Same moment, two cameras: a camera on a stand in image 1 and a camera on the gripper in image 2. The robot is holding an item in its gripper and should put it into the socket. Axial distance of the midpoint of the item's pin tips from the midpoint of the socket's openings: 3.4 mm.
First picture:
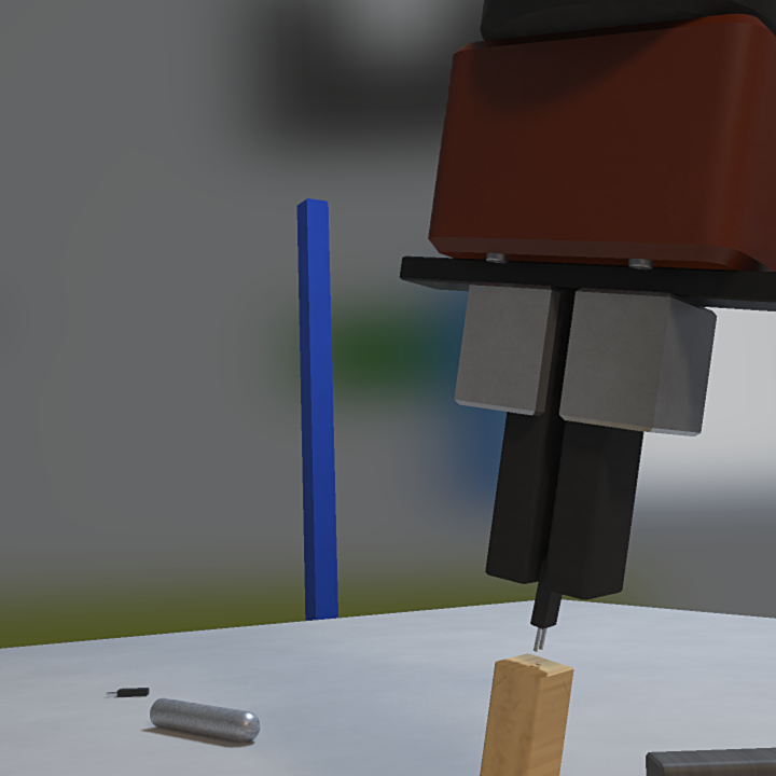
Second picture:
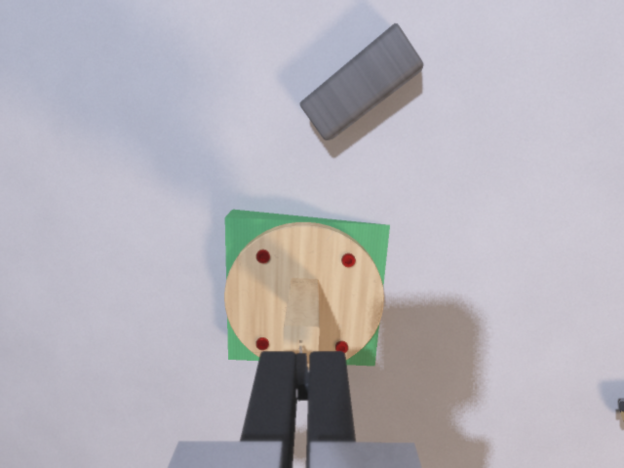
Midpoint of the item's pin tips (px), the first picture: (538, 650)
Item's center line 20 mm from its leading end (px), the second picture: (303, 390)
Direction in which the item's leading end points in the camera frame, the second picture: [-0.07, -0.32, 0.94]
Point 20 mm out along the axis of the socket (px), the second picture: (298, 382)
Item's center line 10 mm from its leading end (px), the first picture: (546, 607)
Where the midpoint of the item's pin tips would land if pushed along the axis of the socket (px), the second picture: (300, 343)
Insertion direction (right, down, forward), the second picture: [0.01, -0.30, 0.96]
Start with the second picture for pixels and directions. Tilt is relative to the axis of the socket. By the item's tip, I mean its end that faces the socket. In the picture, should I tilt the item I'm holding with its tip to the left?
No
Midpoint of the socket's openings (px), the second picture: (300, 345)
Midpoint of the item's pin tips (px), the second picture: (300, 349)
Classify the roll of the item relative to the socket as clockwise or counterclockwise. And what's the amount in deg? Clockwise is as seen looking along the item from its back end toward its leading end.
Can't tell exactly from this view: probably between 12 degrees clockwise and 17 degrees counterclockwise. A closer look or another angle would help.
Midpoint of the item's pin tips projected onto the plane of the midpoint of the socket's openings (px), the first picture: (536, 665)
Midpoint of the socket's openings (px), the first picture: (534, 665)
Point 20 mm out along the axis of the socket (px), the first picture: (546, 578)
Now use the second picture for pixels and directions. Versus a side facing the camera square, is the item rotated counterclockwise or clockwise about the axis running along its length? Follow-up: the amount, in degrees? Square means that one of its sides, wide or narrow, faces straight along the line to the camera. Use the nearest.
Hard to tell from this view: probably between 16 degrees clockwise and 13 degrees counterclockwise. A closer look or another angle would help.
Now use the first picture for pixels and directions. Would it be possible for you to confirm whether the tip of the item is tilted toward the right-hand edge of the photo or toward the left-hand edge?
It is tilted toward the left-hand edge.
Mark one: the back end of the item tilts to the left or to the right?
right
